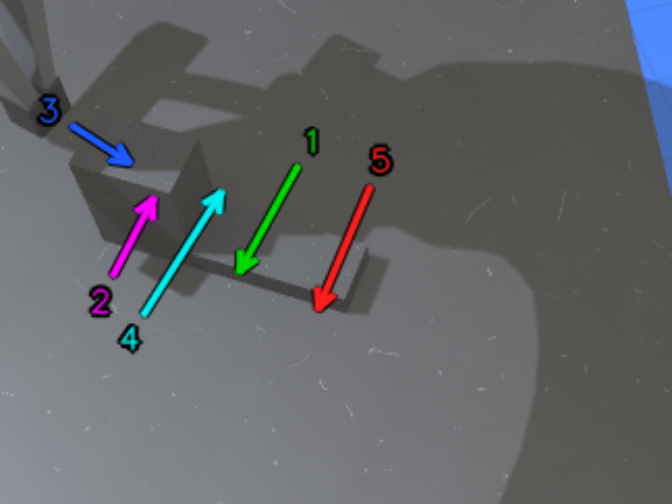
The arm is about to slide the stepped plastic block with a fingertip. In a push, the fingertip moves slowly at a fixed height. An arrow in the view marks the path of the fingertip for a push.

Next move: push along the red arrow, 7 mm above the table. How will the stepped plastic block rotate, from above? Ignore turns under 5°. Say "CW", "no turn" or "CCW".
CW
